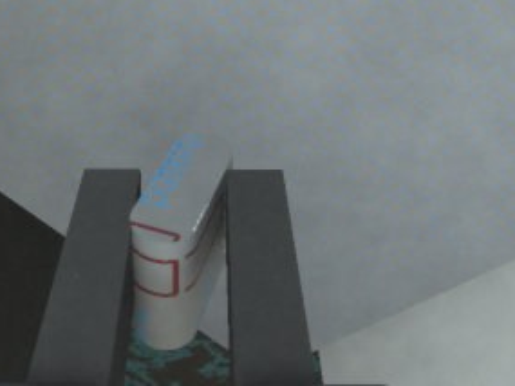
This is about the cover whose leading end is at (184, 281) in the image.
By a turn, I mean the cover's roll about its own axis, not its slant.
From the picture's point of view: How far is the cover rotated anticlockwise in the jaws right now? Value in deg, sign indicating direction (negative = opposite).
-18.9

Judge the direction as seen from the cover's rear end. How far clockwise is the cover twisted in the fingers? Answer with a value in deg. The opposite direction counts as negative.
18.9
